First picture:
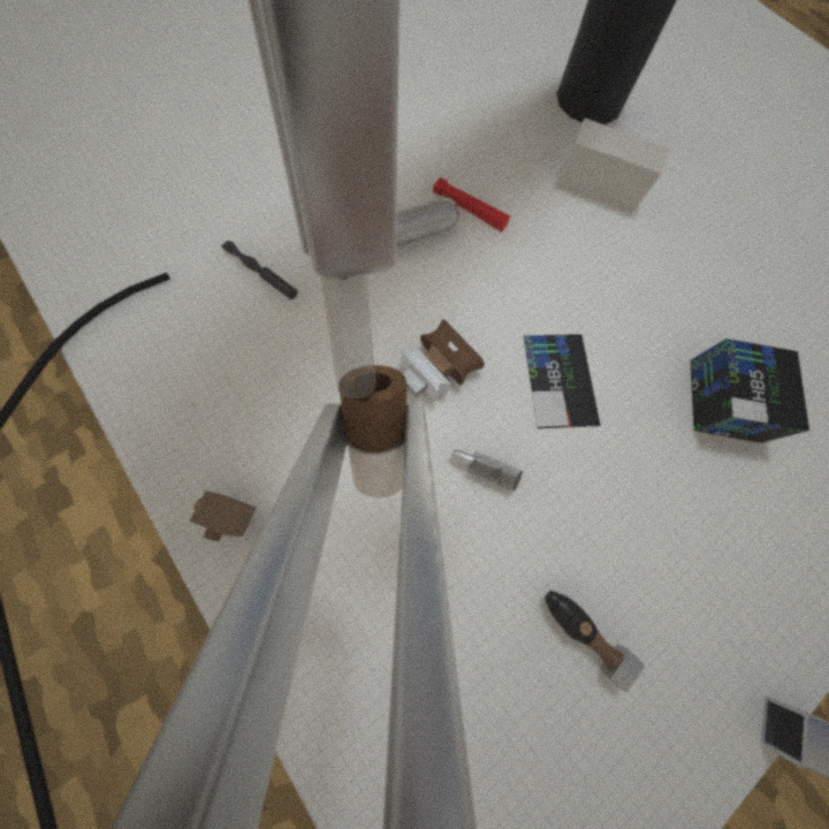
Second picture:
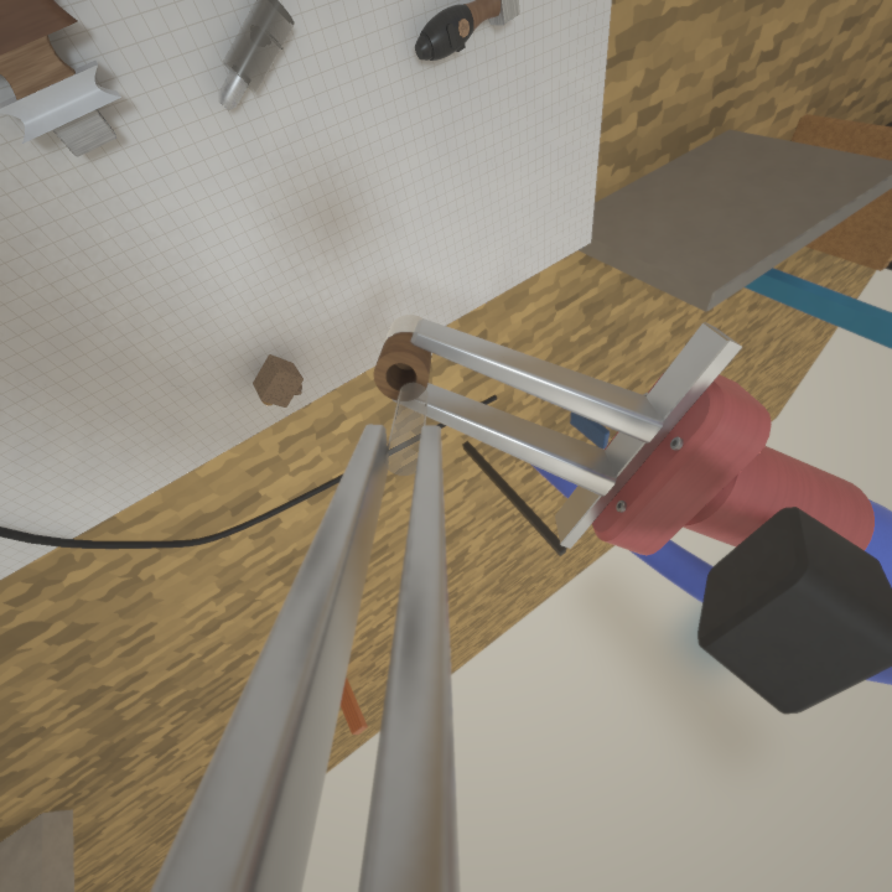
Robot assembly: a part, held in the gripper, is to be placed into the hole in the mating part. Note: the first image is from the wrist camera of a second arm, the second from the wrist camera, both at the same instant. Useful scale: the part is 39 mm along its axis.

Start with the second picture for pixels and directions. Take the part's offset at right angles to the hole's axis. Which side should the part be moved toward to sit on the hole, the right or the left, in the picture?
left

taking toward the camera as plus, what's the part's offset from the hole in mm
-4.4 mm

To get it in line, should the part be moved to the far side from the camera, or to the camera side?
To the camera side, 4.4 mm.
